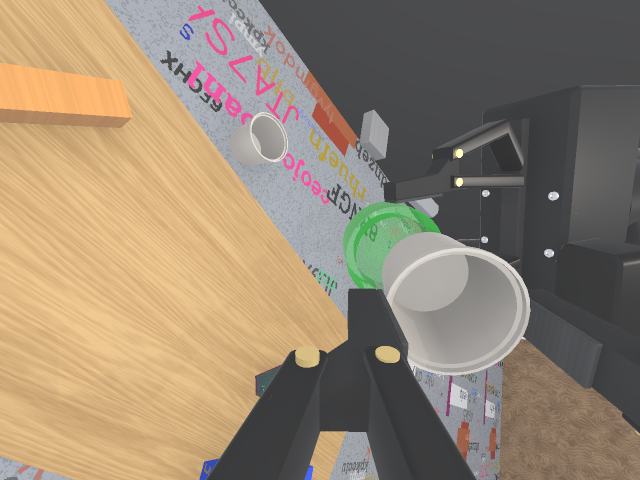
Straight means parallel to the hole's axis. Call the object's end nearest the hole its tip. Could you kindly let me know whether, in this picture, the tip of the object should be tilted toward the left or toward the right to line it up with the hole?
The tip should be tilted toward the left.

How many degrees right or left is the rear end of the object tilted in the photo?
5° left.

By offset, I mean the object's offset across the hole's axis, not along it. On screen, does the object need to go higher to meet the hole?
No

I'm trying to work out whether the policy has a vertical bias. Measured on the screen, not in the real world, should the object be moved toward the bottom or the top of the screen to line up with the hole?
Bottom

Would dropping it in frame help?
Yes

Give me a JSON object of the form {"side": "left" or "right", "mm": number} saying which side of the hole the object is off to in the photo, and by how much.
{"side": "right", "mm": 4.9}

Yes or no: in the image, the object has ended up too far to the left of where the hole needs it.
No
